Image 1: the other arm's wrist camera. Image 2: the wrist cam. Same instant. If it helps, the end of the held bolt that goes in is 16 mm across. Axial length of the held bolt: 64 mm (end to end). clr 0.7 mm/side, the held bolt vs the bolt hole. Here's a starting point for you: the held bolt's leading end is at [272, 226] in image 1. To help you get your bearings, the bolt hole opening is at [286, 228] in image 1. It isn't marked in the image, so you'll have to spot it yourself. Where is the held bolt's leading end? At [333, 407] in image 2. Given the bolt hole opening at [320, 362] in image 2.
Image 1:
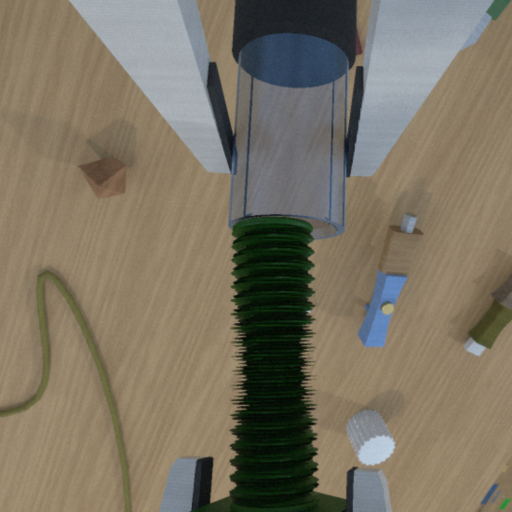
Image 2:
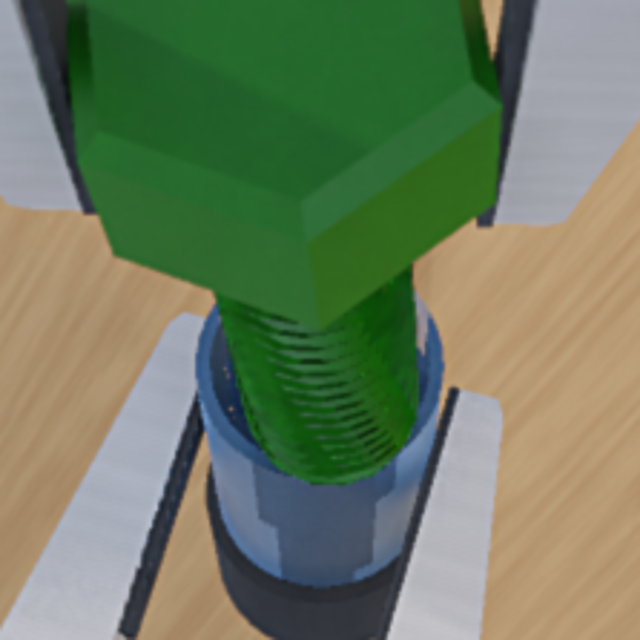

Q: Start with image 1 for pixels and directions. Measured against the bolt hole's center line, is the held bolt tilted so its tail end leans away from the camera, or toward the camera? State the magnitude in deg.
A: Toward, 1°
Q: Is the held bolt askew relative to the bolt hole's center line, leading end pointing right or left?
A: Left
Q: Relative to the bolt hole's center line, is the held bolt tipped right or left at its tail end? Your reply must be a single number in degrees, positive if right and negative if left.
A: 3
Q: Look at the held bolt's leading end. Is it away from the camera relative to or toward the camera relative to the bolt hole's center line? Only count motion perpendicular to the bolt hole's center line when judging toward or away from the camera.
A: Toward
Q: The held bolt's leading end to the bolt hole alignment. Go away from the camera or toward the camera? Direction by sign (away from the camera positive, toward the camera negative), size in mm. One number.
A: 4.0
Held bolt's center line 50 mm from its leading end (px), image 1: [274, 507]
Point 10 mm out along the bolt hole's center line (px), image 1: [284, 278]
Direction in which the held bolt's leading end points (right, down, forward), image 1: [-0.03, -0.98, 0.22]
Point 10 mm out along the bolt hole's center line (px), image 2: [319, 318]
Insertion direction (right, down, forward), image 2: [-0.06, 0.36, 0.93]
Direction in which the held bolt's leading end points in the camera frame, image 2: [0.00, 0.36, 0.93]
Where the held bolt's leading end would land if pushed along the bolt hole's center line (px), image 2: [333, 409]
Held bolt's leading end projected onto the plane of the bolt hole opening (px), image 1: [273, 223]
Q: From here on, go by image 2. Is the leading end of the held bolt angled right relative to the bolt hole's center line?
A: Yes
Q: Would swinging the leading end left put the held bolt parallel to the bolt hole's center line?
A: Yes
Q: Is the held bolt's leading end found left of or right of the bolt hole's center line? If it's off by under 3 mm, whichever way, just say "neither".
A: neither
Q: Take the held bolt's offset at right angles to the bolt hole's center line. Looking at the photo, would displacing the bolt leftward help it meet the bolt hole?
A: Yes
